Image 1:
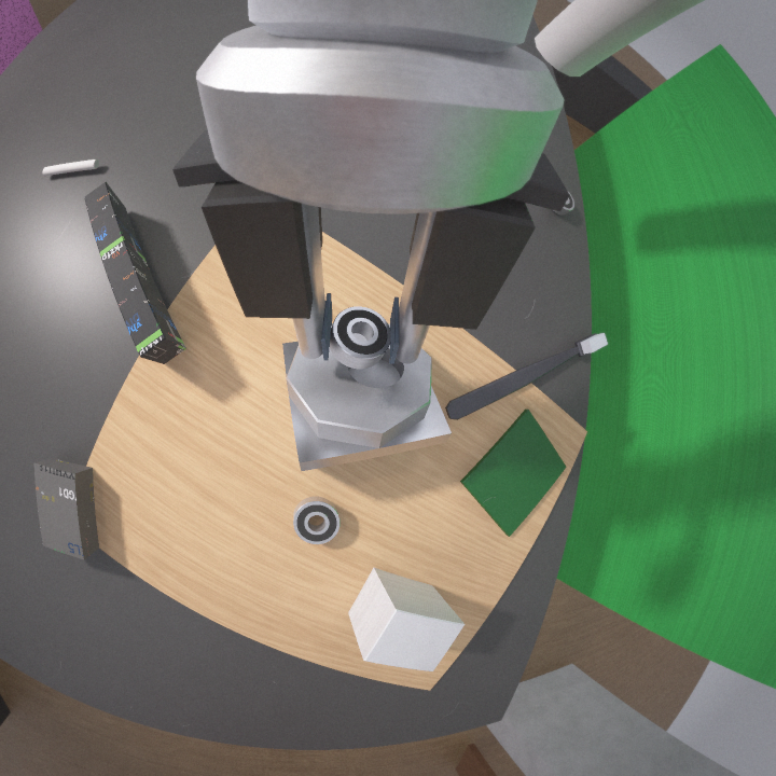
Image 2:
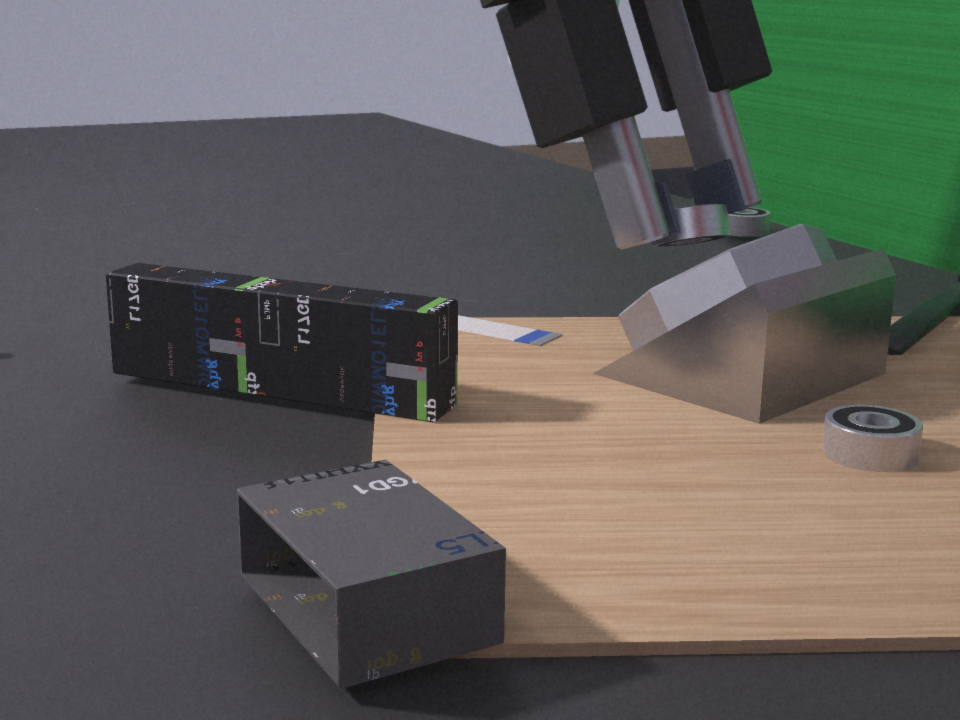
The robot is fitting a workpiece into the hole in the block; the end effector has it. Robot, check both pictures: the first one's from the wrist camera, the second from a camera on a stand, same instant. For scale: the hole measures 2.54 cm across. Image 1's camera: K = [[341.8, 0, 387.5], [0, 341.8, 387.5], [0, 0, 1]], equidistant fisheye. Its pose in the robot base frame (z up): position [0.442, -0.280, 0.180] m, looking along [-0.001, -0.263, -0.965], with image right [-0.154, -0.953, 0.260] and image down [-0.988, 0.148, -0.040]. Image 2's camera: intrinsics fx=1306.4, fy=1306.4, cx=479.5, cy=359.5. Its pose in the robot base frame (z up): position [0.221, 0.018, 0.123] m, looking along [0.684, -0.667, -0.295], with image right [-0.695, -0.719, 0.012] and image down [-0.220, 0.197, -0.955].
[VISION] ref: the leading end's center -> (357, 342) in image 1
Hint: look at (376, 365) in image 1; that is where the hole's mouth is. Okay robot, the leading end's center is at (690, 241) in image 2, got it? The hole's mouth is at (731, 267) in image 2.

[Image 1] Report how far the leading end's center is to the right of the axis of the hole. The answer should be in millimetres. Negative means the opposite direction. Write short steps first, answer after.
Leading end at (357, 342), hole at (376, 365)
Gap along the axis ≈ 12.2 mm
Pushed straight in, it lands at (355, 361)
Its miss has a component of 20.9 px to the left
Scale that way ≈ 2.23 px/mm
Offset = 20.9 / 2.23 = 9.4 mm
=> -9.4
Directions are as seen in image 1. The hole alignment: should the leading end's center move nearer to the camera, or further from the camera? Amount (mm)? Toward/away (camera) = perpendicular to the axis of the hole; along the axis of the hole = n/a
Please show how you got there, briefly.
Image 1: leading end at (357, 342), hole at (376, 365)
Image 2: leading end at (690, 241), hole at (731, 267)
Let g be the gap along the axis, d the offset away from image 1's camera, and s the offset to the right in image 1
s ≈ -9.4 mm
In image 1 it looks 8.2 mm out along the axis: 0.65 g + 0.75 d + 0.04 s = 8.2
In image 2 it looks 12.8 mm out along the axis: 0.99 g - 0.11 d - 0.08 s = 12.8
Solving: g = 12.3 mm, d = 0.8 mm
=> Nearer, 0.8 mm
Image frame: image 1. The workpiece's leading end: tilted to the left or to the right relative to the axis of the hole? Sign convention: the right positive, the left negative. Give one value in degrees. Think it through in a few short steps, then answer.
Leading end at (357, 342)
10 mm back along its center line: (363, 330)
If it were straight, that would be at (358, 325)
The difference has a component of 5.1 px to the right
At about 2.5 px/mm, that's 5.1 / 2.5 = 2.0 mm
Its back end leans asin(2.0 / 10) = 12° that way, so its leading end points to the left
=> -12
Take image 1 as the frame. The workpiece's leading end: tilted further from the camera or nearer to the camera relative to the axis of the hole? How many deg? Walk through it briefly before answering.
Leading end at (357, 342)
10 mm back along its center line: (363, 330)
If it were straight, that would be at (358, 325)
The difference has a component of 3.9 px nearer to the camera
At about 1.71 px/mm, that's 3.9 / 1.71 = 2.3 mm
Its back end leans asin(2.3 / 10) = 13° that way, so its leading end points further from the camera
=> Further, 13°
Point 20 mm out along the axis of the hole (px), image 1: (381, 333)
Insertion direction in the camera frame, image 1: [-0.13, 0.60, 0.79]
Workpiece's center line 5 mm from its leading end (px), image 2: (688, 225)
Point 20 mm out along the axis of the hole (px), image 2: (705, 210)
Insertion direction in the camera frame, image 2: [0.39, 0.91, -0.15]
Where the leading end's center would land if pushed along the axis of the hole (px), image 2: (706, 276)
